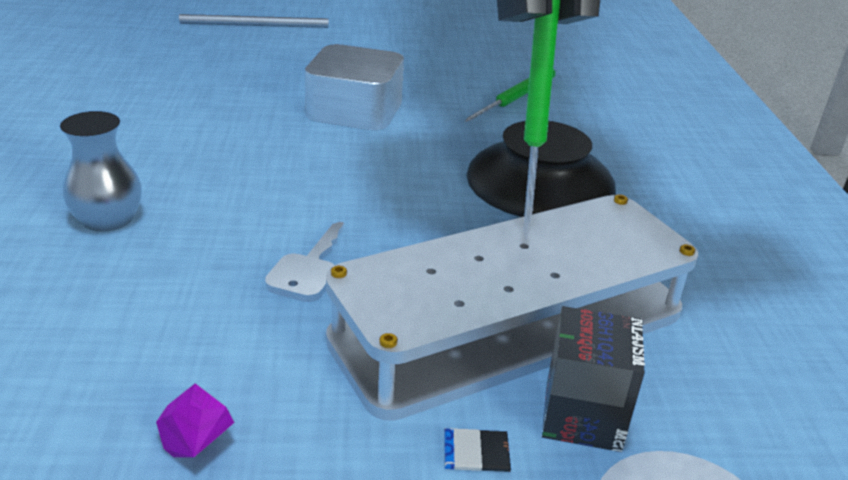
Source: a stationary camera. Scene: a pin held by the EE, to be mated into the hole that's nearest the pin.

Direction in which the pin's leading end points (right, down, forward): [-0.05, 0.94, 0.33]
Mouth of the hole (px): (524, 246)
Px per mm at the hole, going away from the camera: 1.5
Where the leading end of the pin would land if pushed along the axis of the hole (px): (524, 246)
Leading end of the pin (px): (525, 240)
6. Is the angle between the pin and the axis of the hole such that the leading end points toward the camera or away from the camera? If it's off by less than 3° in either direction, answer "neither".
Toward
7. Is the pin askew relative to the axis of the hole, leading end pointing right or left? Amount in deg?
Right, 3°
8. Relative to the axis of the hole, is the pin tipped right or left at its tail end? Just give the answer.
Left
